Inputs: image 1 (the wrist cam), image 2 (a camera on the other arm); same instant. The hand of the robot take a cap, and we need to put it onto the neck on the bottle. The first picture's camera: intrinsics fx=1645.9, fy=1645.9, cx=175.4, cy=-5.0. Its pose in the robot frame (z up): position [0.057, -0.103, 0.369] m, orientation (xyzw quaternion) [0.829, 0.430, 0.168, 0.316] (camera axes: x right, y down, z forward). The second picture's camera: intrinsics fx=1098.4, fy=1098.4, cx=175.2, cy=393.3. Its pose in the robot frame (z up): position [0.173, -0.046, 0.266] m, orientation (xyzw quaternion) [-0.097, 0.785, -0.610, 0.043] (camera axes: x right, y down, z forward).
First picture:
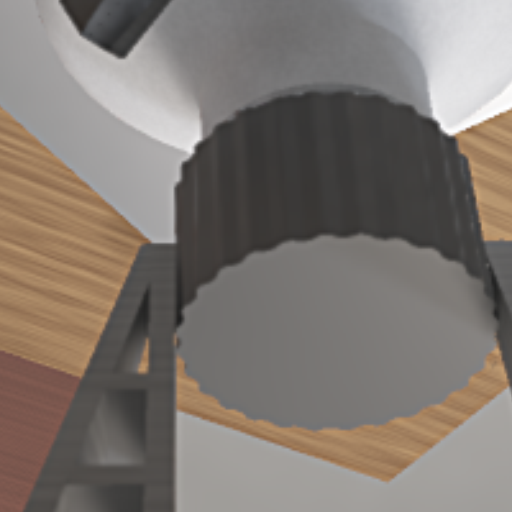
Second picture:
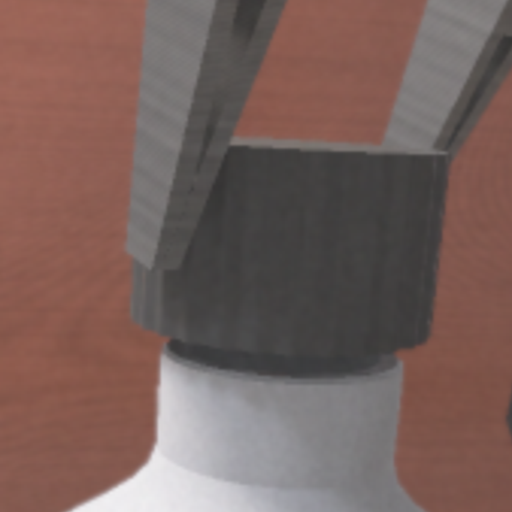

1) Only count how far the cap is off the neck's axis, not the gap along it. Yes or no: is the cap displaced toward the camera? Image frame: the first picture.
No
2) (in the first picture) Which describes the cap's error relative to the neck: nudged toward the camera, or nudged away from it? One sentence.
It's nudged away from the camera.
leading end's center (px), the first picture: (322, 195)
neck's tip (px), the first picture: (320, 170)
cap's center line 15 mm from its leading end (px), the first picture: (332, 298)
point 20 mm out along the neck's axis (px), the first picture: (333, 308)
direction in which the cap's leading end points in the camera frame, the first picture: [-0.01, -0.67, 0.75]
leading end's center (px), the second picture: (278, 323)
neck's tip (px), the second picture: (281, 350)
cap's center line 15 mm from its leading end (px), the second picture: (288, 192)
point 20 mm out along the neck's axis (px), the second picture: (295, 175)
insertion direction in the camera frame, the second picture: [-0.05, 0.97, 0.25]
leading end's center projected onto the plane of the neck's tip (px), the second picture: (276, 349)
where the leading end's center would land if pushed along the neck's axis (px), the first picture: (320, 174)
